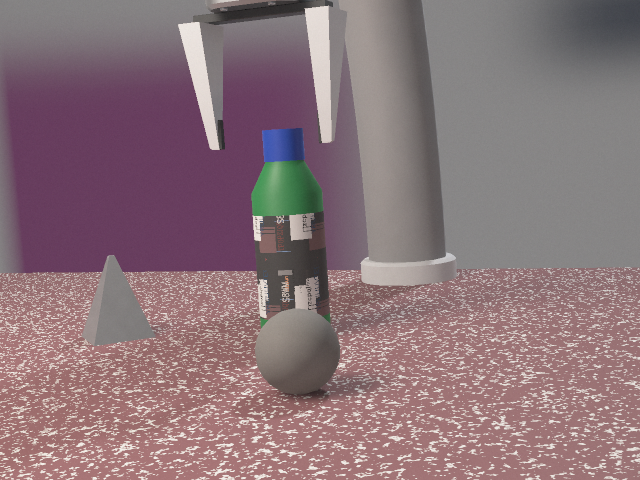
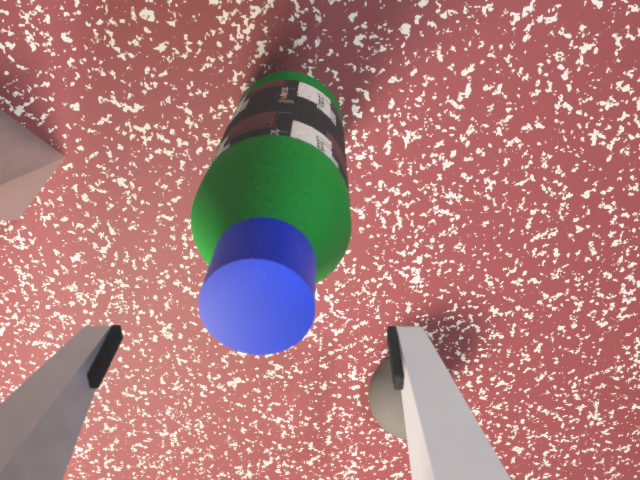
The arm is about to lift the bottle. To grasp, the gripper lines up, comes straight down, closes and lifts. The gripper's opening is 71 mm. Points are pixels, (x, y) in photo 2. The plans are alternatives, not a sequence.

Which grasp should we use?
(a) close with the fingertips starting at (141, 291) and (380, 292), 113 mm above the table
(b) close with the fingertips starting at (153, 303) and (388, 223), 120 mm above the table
(b)

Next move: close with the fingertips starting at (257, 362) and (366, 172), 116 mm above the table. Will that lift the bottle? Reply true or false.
false

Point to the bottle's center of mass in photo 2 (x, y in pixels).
(279, 178)

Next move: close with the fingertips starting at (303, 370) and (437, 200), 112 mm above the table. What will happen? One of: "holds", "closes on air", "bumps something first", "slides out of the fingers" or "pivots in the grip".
closes on air

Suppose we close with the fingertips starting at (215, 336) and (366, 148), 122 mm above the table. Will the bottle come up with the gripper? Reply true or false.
true

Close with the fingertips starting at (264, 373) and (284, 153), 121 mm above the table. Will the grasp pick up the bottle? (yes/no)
yes

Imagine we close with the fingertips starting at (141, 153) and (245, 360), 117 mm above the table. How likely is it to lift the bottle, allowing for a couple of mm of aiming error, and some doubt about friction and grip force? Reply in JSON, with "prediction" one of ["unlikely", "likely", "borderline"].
{"prediction": "unlikely"}

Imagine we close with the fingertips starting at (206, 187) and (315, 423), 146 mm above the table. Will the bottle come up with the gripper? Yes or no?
No

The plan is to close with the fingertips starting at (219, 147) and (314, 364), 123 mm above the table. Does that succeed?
Yes.

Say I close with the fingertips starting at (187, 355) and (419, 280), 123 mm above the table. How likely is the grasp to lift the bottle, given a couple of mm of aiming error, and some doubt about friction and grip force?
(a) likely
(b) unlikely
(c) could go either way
b
